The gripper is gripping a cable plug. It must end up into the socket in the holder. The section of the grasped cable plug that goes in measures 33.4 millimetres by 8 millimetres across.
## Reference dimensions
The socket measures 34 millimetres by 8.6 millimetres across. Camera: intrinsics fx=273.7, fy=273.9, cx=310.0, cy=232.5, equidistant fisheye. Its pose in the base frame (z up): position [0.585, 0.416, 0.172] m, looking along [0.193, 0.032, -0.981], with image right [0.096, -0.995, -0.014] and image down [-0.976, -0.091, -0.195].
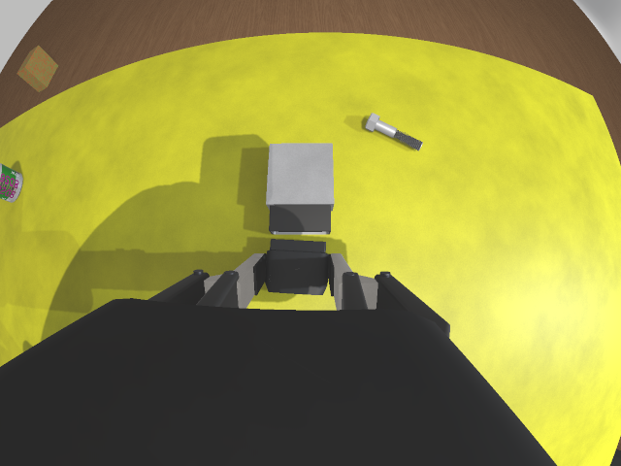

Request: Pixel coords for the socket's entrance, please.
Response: [300, 232]
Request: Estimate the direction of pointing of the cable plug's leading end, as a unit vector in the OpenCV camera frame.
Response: [0.05, -0.98, 0.19]
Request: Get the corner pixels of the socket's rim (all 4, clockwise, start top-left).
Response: [271, 231], [328, 231], [327, 234], [273, 234]
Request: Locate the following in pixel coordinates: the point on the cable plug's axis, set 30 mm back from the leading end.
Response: [295, 290]
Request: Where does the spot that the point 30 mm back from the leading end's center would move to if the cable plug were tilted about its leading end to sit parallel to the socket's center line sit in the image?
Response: [298, 290]
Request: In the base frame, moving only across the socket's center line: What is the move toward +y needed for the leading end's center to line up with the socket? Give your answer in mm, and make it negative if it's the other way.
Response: -1
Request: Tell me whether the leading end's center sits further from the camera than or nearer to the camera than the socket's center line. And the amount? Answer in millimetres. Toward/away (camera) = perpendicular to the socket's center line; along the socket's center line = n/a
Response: Unclear from this view: somewhere between 6 mm nearer and 7 mm further. A closer look or another angle would help.
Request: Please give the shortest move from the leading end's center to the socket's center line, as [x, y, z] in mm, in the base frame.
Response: [0.1, -0.9, -0.6]
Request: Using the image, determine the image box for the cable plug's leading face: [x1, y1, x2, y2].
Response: [270, 238, 326, 243]
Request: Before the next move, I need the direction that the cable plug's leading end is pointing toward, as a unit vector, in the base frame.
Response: [1.00, 0.04, 0.00]
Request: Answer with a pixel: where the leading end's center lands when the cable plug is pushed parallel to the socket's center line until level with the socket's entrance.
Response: [298, 232]
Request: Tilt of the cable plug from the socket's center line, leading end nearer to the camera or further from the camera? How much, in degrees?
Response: 0°
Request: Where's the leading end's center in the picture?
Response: [298, 241]
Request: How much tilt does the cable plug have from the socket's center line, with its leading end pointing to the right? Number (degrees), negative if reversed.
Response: 3
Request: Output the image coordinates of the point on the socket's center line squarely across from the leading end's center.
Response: [300, 241]
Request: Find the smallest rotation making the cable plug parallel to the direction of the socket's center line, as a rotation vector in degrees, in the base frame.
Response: [0, 0, 3]
